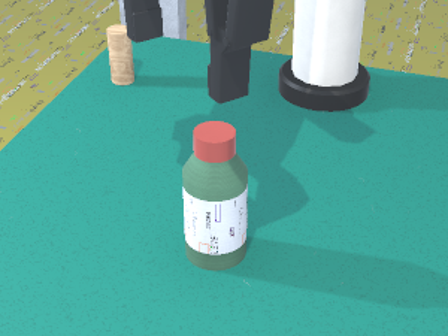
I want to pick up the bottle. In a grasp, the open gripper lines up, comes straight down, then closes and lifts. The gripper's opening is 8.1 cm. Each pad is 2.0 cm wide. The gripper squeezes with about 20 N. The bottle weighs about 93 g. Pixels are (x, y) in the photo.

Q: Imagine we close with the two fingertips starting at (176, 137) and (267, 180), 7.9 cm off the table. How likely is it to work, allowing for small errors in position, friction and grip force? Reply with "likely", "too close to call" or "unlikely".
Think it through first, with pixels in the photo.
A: Way in: clear.
The fingers overlap it by 2.2 cm from their tips.
Width at the pads: 3.3 cm
Once gripped, the pads press on it about 30° from head-on.
Weight: about 93 g
Center of mass: (215, 202), 0.4 cm horizontally from the middle of where it's gripped
The pads can hold that.
Answer: likely
